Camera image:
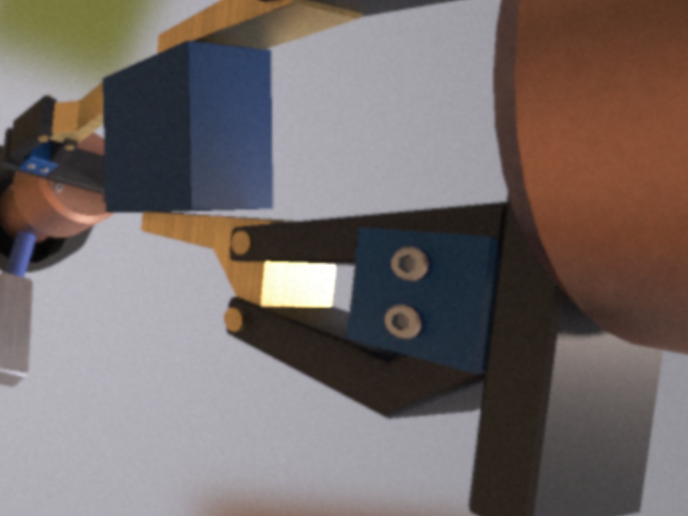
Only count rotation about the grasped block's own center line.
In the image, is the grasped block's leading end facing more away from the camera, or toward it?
away
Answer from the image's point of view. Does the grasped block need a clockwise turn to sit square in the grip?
yes
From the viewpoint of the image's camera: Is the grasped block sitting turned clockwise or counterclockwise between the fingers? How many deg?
counterclockwise, 5°
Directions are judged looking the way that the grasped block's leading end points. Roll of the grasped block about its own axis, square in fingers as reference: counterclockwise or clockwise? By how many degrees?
counterclockwise, 5°
